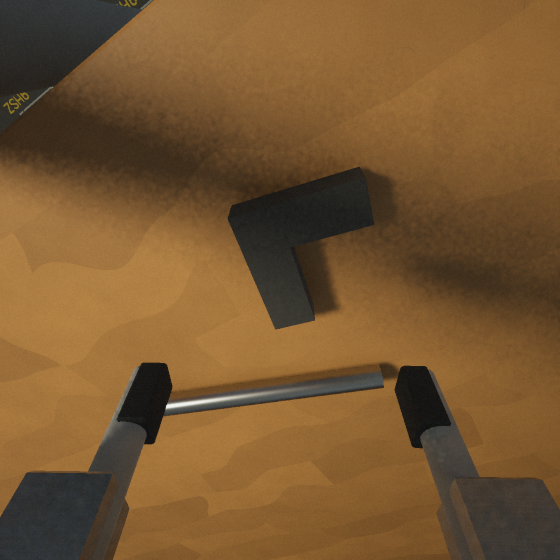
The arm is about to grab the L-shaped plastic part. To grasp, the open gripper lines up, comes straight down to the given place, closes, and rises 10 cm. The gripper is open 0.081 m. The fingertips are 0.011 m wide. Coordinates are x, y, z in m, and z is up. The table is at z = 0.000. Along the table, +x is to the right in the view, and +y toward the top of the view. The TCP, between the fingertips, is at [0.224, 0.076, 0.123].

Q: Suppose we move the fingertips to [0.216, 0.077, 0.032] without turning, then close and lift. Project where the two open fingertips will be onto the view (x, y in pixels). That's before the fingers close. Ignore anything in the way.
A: [197, 248] and [340, 249]

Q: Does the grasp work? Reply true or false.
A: false

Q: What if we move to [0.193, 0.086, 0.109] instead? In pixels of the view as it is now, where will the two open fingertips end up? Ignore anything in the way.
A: [92, 327] and [307, 330]

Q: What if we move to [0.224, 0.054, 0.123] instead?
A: [180, 414] and [386, 416]
